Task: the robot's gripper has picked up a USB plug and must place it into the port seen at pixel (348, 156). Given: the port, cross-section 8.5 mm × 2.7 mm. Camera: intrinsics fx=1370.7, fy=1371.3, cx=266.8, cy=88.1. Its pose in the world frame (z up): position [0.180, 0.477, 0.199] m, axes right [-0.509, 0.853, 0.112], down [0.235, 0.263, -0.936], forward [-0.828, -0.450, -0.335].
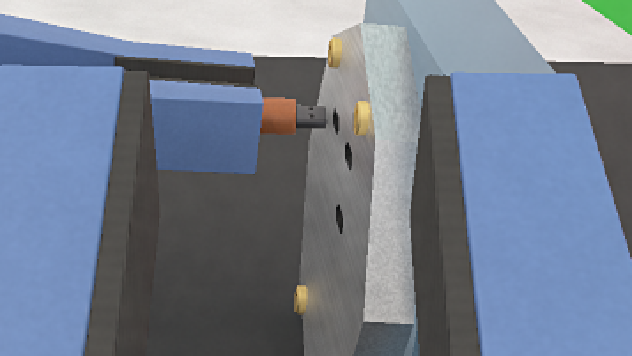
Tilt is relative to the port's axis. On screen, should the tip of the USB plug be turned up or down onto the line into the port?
down

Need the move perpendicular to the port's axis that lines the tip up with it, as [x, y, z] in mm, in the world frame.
[25.3, 18.2, 3.6]

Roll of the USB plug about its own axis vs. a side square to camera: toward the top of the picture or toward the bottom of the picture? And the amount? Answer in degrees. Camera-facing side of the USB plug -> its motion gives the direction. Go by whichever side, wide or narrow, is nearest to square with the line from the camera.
down, 28°

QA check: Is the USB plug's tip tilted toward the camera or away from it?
The tip is tilted 7° toward the camera.

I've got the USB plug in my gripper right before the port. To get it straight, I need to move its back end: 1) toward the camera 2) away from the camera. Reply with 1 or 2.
1

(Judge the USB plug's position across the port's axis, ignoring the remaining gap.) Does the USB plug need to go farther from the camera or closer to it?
Closer to the camera, by 30.3 mm.

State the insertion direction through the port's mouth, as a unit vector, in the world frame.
[-0.58, 0.81, 0.00]

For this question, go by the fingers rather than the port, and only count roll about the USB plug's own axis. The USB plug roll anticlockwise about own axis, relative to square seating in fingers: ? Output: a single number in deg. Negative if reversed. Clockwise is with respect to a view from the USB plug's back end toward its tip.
-6

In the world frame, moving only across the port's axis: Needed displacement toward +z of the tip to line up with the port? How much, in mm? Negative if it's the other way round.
3.6

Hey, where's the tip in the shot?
x=325, y=117

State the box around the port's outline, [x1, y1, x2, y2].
[345, 144, 352, 167]

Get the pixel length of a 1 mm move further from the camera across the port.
0.9

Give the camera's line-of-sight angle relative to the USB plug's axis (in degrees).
87°

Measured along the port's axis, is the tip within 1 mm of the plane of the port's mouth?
yes

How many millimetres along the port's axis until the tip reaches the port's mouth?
0.5 mm

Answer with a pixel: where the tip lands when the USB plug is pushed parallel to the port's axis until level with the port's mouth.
x=327, y=117

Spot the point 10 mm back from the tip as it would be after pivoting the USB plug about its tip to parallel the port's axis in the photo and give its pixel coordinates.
x=283, y=114

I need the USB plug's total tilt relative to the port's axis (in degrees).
7°
